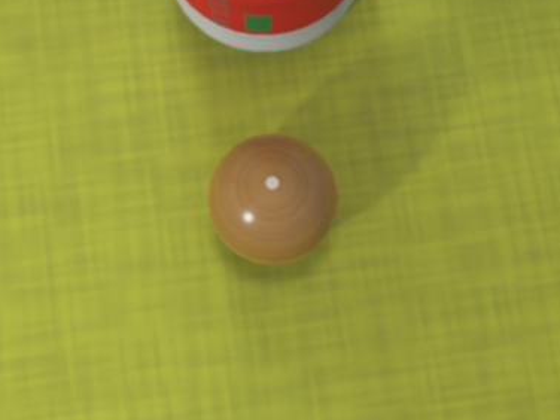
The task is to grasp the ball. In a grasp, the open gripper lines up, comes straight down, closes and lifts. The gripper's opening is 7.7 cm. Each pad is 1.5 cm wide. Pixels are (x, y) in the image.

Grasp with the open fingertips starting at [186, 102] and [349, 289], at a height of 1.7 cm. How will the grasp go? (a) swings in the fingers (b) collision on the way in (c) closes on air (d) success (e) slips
d
